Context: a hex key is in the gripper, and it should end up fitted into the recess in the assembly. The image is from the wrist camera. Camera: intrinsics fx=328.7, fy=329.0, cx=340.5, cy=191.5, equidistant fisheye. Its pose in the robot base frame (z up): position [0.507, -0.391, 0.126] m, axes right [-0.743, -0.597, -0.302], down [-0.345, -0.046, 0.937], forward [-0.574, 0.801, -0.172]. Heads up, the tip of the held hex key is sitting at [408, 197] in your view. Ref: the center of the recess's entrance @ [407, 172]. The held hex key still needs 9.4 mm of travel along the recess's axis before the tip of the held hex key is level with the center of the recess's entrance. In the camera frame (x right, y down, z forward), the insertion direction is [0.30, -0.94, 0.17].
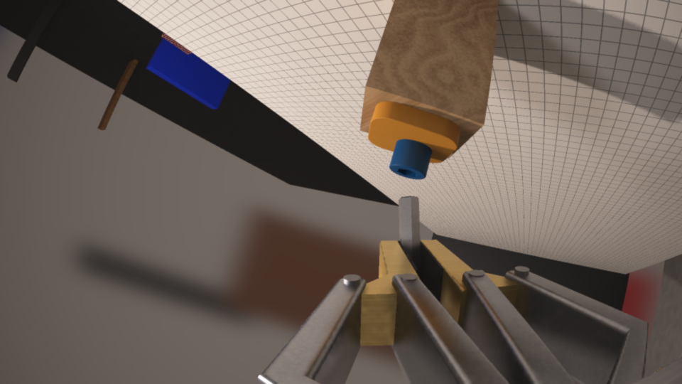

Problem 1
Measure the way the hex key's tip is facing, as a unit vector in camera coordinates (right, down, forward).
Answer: [0.00, -0.98, 0.19]
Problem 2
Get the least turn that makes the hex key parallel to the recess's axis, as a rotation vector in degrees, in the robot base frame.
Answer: [-11, 13, 0]
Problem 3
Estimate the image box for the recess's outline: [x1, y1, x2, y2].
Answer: [397, 168, 417, 176]
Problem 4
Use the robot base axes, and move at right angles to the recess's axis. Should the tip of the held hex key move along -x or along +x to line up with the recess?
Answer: +x
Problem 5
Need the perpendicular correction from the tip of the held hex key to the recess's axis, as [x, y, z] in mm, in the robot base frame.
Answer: [3.6, 1.0, 0.0]
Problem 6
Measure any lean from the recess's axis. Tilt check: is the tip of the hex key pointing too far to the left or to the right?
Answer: left
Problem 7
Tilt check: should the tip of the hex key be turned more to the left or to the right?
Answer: right
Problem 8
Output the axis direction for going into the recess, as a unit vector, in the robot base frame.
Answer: [0.00, 0.00, -1.00]
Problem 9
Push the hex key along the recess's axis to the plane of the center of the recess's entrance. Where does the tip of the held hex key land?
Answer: [414, 176]
